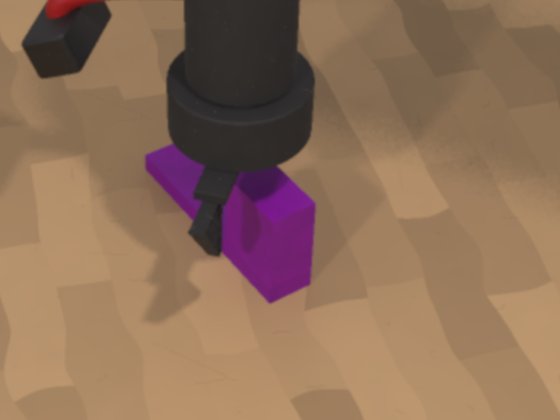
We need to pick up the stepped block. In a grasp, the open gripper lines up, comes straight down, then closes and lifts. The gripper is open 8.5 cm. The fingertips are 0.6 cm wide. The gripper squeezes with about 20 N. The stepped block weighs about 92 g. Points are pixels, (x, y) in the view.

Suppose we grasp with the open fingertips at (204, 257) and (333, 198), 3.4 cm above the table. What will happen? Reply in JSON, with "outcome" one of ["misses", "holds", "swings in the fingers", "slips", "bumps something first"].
{"outcome": "holds"}
